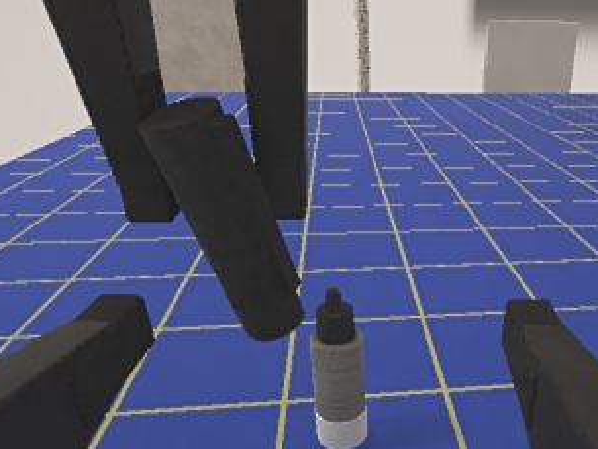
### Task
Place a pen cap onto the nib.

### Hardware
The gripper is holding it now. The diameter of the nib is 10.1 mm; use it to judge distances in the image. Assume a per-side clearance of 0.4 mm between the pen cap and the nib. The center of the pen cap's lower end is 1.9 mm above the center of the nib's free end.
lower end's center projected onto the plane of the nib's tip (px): (276,329)
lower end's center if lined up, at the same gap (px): (332,283)
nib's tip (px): (333,290)
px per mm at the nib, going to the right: 4.2

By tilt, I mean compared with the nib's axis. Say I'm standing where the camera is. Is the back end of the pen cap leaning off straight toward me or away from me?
Toward

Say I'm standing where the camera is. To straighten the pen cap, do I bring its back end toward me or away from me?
Away
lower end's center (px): (275,321)

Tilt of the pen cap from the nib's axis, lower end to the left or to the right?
right

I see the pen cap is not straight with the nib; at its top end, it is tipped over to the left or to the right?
It is tipped to the left.

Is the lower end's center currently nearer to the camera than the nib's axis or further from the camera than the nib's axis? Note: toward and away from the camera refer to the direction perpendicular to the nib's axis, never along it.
nearer
